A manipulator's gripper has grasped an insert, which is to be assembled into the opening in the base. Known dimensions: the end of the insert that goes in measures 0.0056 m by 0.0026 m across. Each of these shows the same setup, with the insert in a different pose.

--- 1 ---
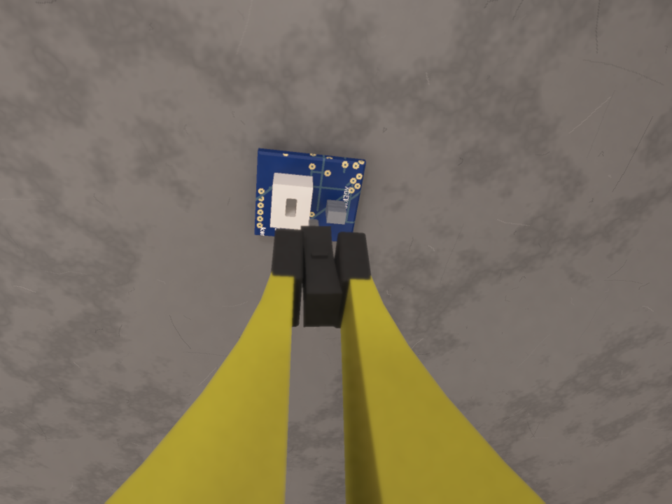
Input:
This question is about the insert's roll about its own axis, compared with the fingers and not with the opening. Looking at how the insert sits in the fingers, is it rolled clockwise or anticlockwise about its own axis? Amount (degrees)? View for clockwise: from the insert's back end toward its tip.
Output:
0°

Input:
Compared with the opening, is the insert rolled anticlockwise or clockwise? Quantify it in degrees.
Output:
Anticlockwise, 2°

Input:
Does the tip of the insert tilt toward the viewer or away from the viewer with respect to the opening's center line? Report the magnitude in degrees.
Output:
Toward, 8°

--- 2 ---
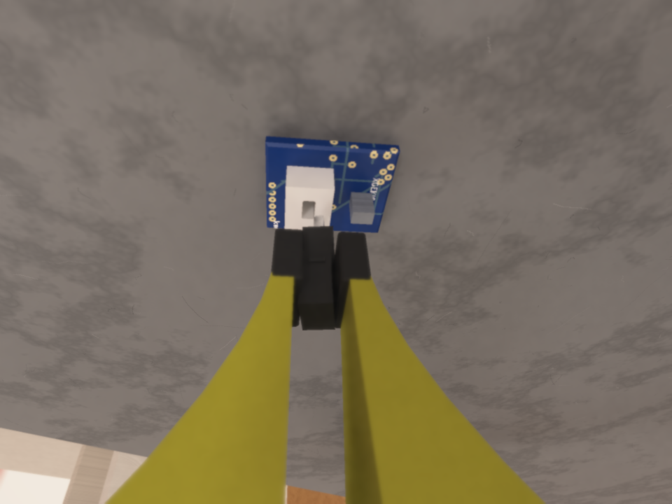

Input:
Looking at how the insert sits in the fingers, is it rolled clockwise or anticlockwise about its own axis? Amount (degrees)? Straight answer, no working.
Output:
Anticlockwise, 8°

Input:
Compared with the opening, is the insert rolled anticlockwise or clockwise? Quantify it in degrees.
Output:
Anticlockwise, 8°

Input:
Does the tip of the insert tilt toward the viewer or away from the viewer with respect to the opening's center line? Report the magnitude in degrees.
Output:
0°

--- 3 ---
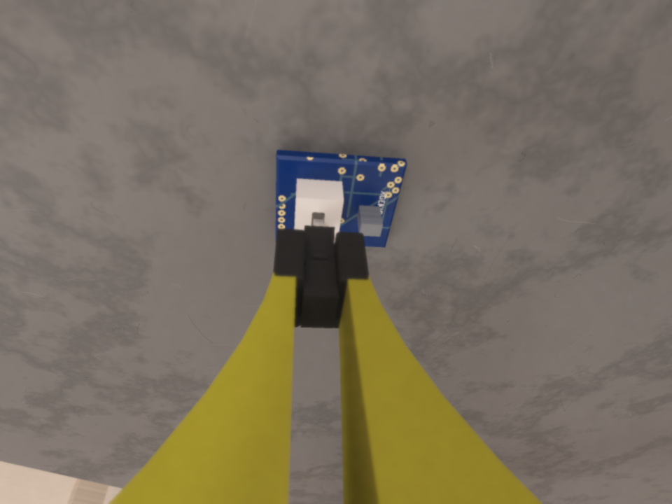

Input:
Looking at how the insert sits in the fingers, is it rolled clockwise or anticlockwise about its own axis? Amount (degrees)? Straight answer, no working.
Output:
0°

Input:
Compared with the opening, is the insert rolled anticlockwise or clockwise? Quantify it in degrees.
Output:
0°

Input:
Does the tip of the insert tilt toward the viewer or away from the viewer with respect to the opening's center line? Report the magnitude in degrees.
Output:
0°

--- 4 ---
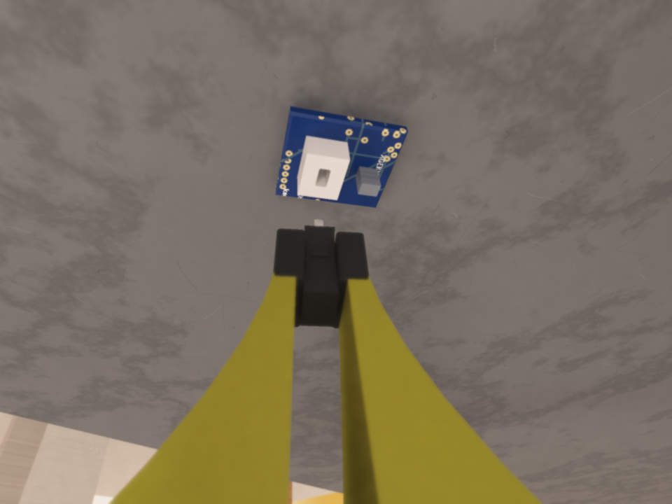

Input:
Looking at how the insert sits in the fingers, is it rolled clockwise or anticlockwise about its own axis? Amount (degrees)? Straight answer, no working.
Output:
0°

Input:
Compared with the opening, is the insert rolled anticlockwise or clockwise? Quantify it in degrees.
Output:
Anticlockwise, 7°

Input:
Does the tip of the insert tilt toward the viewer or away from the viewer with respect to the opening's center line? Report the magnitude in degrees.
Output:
Away, 8°

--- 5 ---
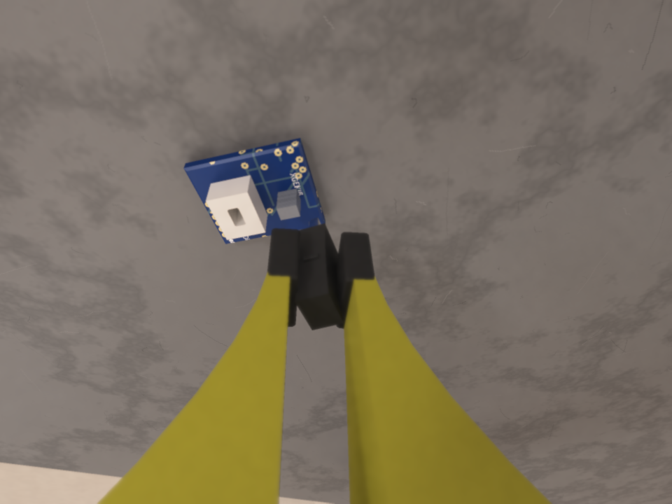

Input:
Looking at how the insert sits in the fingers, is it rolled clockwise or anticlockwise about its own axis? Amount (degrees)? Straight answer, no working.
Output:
Anticlockwise, 23°

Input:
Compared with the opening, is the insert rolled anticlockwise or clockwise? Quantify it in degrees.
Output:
Anticlockwise, 5°

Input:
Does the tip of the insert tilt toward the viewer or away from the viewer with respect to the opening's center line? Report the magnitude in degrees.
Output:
0°

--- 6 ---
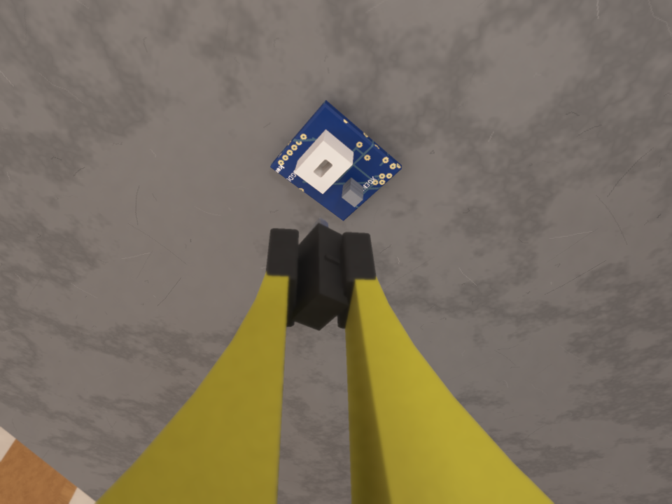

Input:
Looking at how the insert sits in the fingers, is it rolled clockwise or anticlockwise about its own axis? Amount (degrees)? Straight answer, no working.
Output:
Clockwise, 30°

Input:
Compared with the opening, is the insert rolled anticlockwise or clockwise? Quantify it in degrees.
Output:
Anticlockwise, 4°

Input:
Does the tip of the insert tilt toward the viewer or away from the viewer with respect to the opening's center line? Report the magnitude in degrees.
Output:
Toward, 3°
